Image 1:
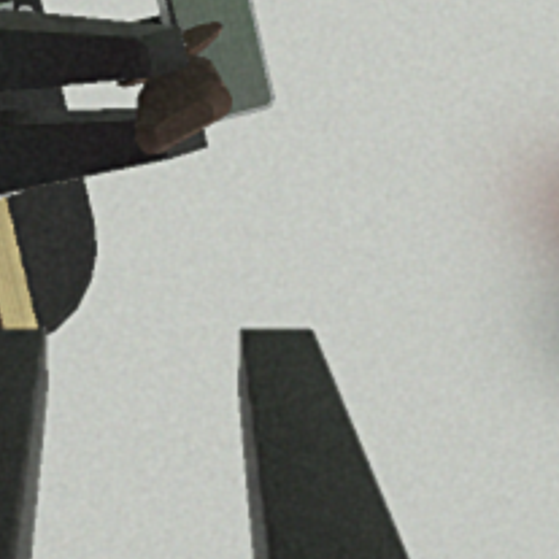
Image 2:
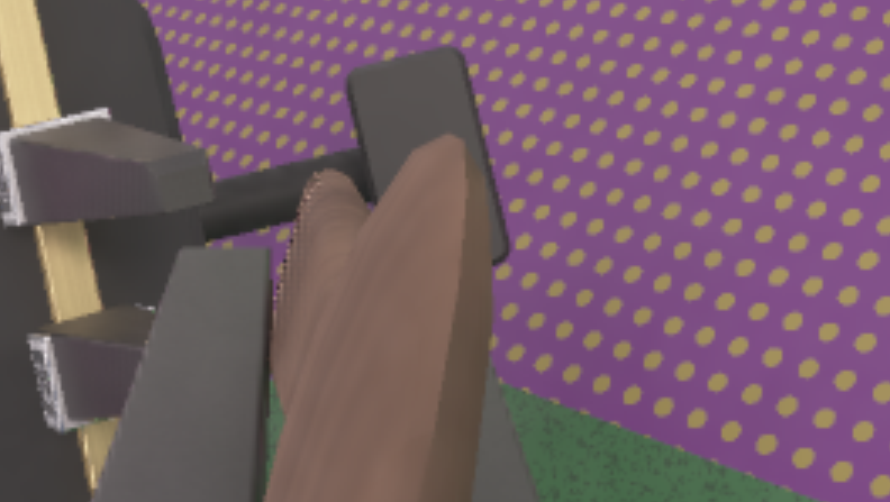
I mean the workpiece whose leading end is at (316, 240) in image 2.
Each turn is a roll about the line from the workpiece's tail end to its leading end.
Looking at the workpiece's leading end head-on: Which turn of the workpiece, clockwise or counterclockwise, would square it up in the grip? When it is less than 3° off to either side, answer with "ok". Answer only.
clockwise

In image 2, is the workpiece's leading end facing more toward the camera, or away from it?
away

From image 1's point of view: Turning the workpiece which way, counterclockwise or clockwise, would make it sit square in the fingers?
clockwise

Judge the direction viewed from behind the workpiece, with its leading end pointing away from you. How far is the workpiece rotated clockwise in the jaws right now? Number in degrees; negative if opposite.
16
